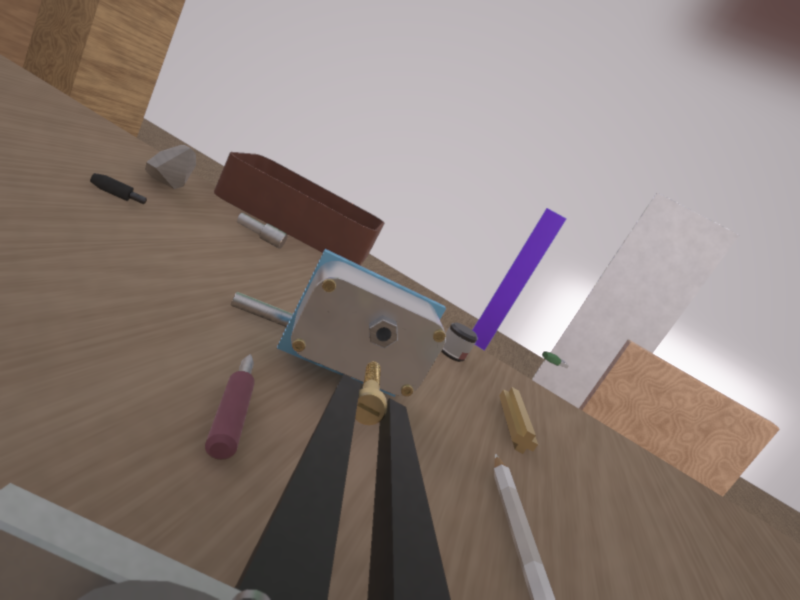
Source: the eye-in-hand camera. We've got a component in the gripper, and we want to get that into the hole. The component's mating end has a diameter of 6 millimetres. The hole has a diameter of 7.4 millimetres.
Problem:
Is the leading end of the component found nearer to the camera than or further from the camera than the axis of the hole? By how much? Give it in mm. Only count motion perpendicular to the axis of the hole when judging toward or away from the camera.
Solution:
nearer, 1.3 mm

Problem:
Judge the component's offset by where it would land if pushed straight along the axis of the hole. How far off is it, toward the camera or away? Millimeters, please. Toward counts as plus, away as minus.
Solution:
+1.3 mm

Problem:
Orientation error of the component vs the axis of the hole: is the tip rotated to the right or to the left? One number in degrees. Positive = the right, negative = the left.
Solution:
4

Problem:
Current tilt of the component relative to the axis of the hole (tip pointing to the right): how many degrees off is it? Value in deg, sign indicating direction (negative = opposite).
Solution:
4

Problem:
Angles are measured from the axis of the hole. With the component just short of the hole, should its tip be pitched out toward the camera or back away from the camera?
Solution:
Out toward the camera

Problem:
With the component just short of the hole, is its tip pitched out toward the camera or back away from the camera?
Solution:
Back away from the camera

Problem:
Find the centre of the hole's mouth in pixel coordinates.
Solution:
(383, 334)

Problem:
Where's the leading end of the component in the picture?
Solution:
(373, 368)

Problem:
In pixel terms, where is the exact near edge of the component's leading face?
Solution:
(372, 361)

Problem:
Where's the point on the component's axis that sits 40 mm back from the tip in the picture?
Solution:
(369, 407)

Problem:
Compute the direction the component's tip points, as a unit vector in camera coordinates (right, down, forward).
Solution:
[-0.02, -0.18, 0.98]

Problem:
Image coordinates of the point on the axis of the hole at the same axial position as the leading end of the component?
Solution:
(389, 368)

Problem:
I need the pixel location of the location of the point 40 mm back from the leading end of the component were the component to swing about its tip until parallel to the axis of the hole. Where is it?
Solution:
(379, 425)
